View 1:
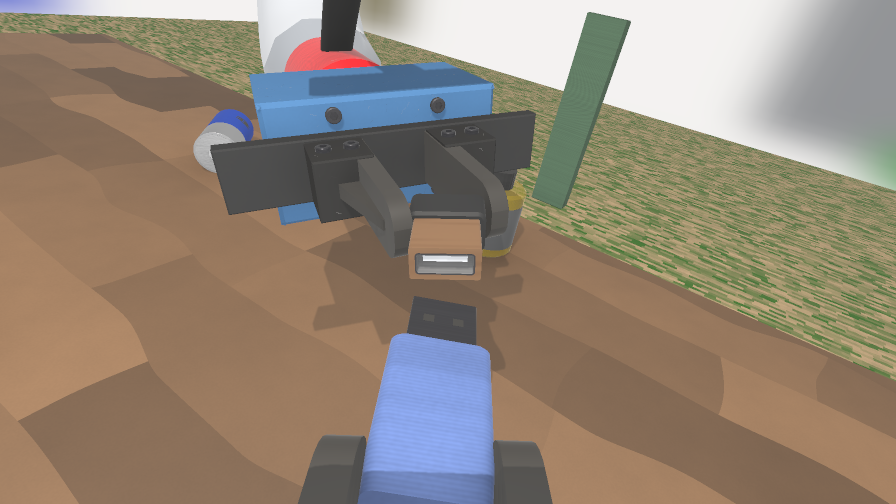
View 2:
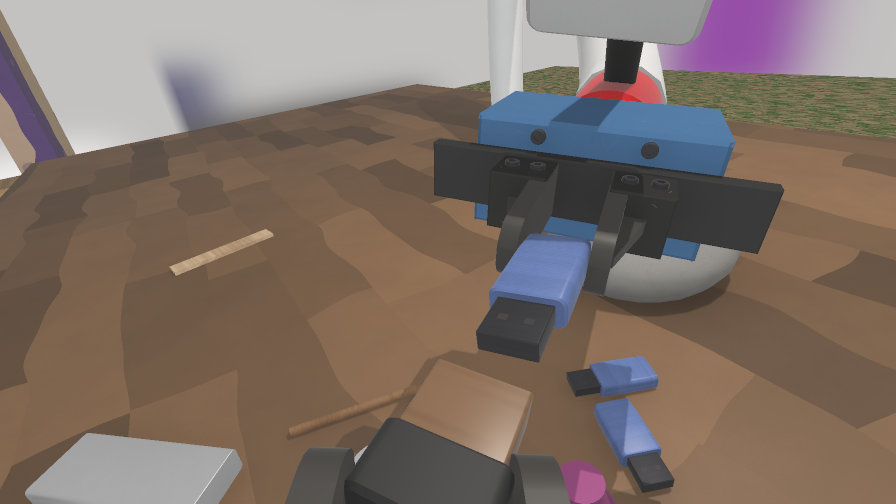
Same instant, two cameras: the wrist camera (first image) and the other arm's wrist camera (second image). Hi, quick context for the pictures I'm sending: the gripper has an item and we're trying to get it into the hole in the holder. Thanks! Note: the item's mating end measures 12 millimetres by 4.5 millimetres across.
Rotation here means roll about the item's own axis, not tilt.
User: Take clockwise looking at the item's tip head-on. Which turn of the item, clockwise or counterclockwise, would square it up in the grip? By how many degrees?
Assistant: Clockwise, 8 degrees

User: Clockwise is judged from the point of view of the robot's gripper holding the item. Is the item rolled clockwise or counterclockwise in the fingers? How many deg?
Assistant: Clockwise, 8 degrees

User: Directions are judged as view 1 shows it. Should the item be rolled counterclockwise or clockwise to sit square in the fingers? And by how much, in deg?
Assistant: Counterclockwise, 8 degrees
